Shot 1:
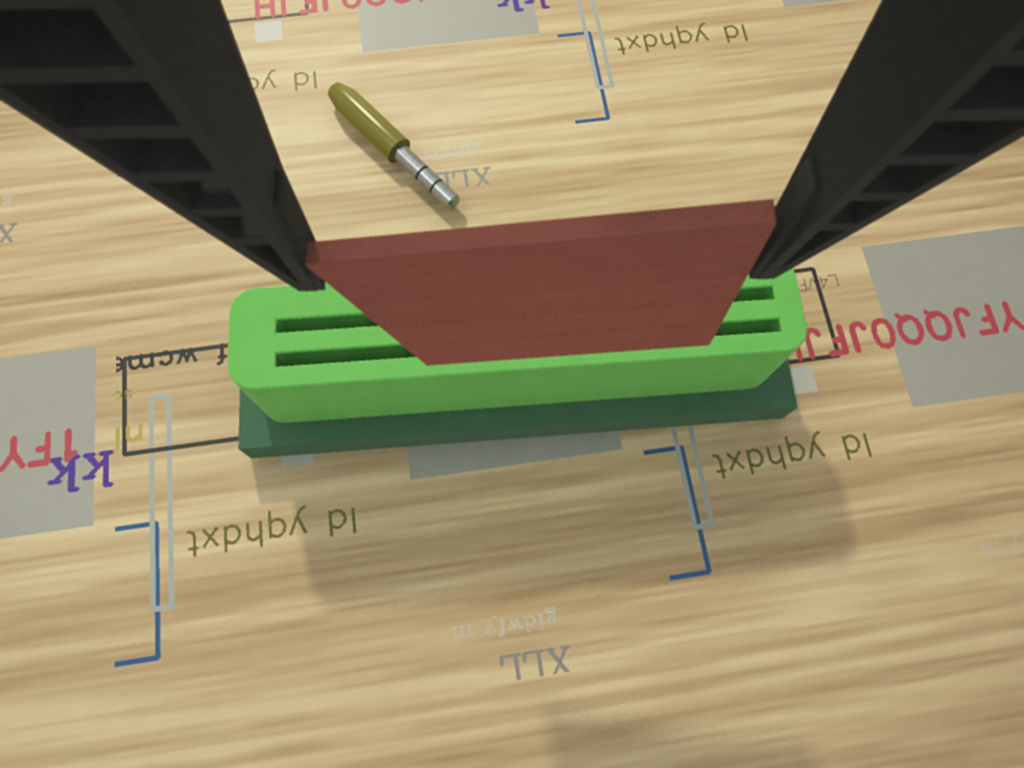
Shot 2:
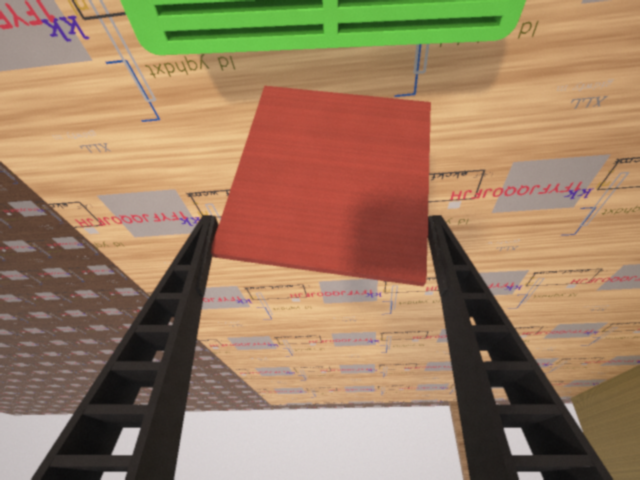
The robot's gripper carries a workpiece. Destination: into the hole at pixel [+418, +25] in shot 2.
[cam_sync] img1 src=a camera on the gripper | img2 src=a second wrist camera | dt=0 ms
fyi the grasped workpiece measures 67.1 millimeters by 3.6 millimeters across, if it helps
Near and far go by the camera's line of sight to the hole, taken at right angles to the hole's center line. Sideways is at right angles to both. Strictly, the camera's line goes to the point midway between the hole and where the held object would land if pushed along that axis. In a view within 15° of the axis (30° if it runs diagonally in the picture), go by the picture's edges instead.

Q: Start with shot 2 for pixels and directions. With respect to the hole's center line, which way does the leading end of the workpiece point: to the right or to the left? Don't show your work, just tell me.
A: Right
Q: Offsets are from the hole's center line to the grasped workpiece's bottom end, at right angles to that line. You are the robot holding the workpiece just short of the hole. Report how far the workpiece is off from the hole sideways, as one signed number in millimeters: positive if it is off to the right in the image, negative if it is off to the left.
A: -34 mm
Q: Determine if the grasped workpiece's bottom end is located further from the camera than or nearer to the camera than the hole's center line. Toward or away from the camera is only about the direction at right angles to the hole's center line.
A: Further
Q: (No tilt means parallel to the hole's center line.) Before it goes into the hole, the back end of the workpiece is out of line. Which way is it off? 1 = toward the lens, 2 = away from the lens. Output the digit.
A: 2
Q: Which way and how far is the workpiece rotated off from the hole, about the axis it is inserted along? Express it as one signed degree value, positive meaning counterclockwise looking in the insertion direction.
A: -2°
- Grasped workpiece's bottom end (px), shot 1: [564, 348]
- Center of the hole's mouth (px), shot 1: [662, 332]
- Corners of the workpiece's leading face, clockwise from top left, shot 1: [426, 351], [708, 330], [709, 345], [427, 366]
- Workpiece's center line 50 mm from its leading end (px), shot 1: [547, 287]
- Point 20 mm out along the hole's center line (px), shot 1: [678, 303]
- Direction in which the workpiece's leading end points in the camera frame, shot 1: [0.13, 0.17, 0.98]
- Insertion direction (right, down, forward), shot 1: [-0.02, 0.31, 0.95]
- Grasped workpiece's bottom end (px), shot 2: [346, 96]
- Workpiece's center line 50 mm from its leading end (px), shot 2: [328, 198]
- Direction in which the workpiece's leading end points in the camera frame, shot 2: [0.15, -0.88, 0.45]
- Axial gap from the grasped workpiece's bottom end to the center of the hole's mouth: 28 mm
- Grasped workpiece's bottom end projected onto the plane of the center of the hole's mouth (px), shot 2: [343, 59]
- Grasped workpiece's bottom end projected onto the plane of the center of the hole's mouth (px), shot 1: [556, 385]
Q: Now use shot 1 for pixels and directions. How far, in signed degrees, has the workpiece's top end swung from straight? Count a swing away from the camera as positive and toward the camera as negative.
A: -11°
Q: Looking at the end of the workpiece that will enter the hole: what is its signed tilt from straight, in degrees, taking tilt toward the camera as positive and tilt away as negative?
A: -11°
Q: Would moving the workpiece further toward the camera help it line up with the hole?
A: No
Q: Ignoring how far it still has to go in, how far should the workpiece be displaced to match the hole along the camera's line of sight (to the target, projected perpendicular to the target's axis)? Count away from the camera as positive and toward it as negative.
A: +26 mm
